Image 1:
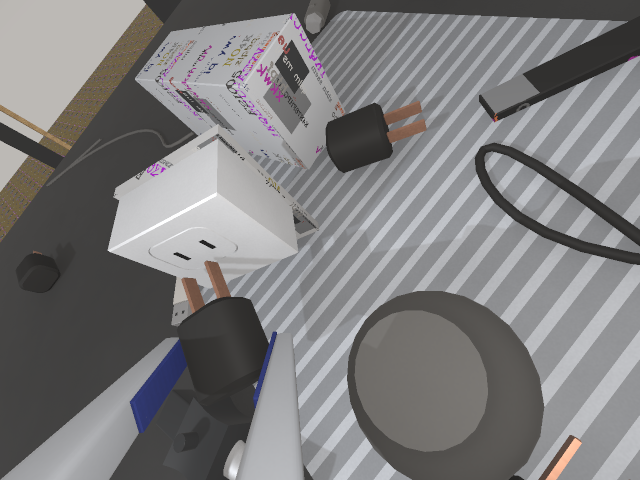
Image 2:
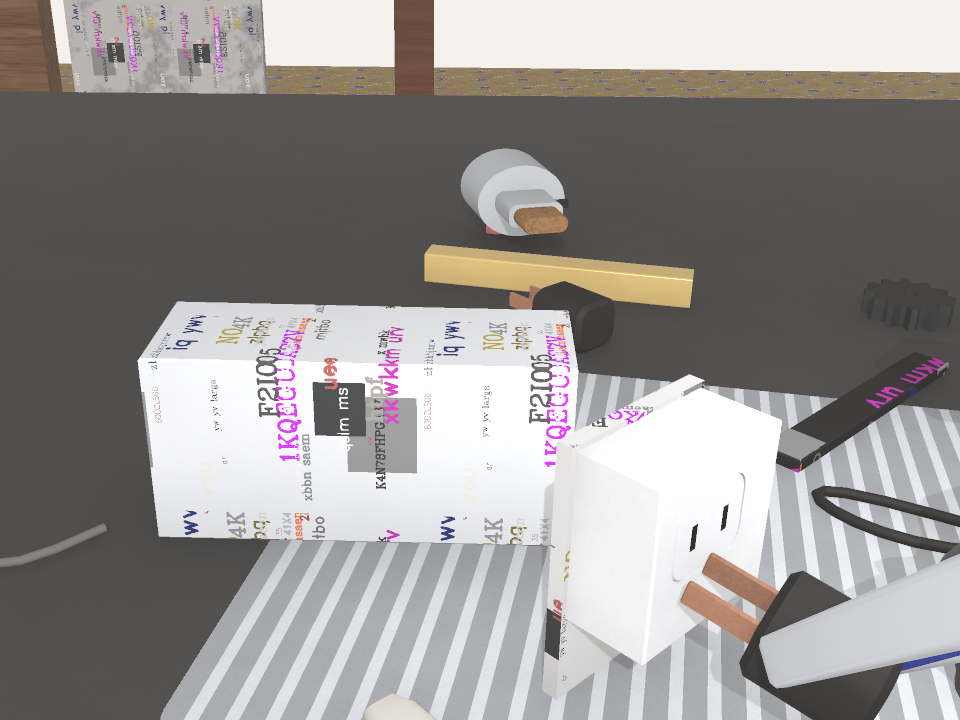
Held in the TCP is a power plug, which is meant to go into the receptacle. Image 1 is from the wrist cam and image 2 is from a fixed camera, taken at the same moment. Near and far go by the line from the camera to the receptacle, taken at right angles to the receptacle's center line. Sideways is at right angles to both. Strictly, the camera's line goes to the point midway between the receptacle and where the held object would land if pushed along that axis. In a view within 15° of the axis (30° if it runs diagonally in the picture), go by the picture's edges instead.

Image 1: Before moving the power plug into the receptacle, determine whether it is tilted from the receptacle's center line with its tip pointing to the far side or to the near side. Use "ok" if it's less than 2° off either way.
ok
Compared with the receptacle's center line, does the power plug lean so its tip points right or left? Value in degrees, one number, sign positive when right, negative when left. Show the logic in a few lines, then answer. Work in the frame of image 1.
Tip at [199, 270]
30 mm back along its center line: [224, 339]
If it were straight, that would be at [195, 346]
The difference has a component of 29.0 px right
At about 2.96 px/mm, that's 29.0 / 2.96 = 9.8 mm
Its rear end leans asin(9.8 / 30) = 19° that way, so its tip points left
Answer: -19
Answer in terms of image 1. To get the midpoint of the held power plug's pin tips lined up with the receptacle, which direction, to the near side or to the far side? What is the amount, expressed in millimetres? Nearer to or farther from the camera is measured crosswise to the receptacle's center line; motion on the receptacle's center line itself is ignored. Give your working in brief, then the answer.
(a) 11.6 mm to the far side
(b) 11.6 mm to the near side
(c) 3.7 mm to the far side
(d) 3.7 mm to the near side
Image 1: tip at [199, 270], receptacle at [194, 250]
Image 2: tip at [695, 576], receptacle at [709, 527]
Let g be the gap along the axis, d the offset away from image 1's camera, and s the offset to the right in image 1
s ≈ 2.1 mm
In image 1 it looks 7.8 mm out along the axis: 0.86 g + 0.51 d - 0.01 s = 7.8
In image 2 it looks 11.7 mm across the axis (down is positive): 0.98 d + 0.18 s = 11.7
Solving: g = 2.2 mm, d = 11.6 mm
Answer: b
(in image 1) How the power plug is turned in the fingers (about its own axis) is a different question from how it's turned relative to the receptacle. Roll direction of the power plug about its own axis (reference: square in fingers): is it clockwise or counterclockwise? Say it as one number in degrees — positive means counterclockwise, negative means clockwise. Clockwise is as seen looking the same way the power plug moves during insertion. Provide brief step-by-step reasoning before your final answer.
Across its tip, its midline runs from [187, 279] to [212, 260]
Square in the fingers, that would run from [182, 278] to [215, 262]
So it's rolled about 22° counterclockwise
Answer: +22
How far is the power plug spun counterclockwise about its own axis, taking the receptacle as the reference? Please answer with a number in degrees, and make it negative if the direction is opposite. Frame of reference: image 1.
+1
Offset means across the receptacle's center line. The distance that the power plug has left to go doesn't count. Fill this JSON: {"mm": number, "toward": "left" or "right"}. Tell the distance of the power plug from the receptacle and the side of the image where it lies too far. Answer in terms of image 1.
{"mm": 2.1, "toward": "right"}
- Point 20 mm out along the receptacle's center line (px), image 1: [191, 300]
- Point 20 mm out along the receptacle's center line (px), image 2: [783, 564]
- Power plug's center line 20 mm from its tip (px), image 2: [772, 622]
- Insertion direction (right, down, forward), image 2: [-0.70, -0.32, 0.64]
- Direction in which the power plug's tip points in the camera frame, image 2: [-0.81, -0.46, 0.36]
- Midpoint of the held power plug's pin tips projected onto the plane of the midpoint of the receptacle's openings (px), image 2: [687, 572]
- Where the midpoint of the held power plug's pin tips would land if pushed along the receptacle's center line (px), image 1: [199, 265]
